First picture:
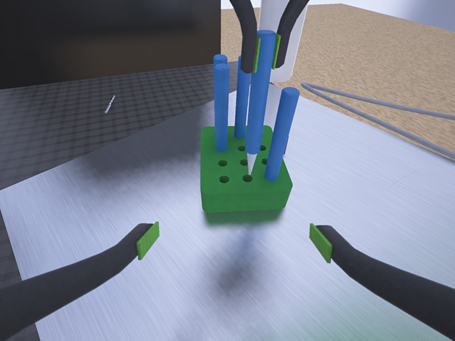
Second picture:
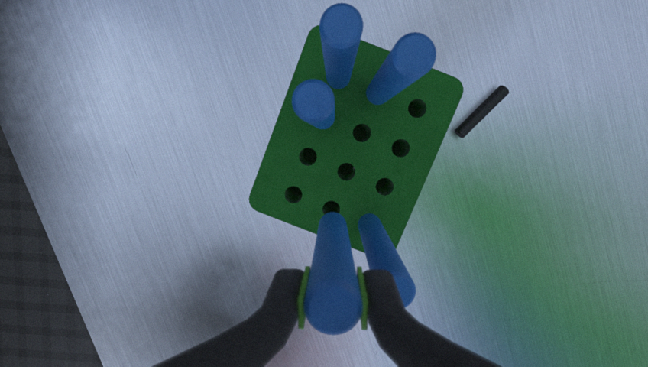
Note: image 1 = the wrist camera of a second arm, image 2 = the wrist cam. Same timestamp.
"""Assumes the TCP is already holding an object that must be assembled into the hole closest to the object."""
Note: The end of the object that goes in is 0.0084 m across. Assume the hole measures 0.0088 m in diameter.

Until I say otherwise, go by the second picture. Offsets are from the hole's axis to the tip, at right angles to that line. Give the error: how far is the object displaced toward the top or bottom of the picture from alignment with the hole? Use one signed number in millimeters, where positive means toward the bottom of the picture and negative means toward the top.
+1.4 mm
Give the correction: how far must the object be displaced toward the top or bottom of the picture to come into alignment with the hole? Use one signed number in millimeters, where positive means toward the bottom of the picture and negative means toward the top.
-1.4 mm
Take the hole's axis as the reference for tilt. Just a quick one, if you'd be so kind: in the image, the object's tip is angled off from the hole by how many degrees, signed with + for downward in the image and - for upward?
+2°
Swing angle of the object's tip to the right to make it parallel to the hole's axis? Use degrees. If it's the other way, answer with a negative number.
0
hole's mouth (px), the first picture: [247, 178]
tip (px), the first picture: [249, 174]
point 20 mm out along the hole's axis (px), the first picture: [249, 161]
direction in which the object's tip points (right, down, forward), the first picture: [-0.01, 0.73, 0.68]
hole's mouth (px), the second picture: [331, 209]
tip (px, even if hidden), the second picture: [332, 214]
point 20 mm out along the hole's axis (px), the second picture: [330, 218]
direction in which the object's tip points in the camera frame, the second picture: [0.02, -0.09, 1.00]
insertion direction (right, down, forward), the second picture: [0.03, -0.13, 0.99]
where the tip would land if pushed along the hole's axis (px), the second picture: [332, 212]
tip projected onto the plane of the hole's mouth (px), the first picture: [249, 179]
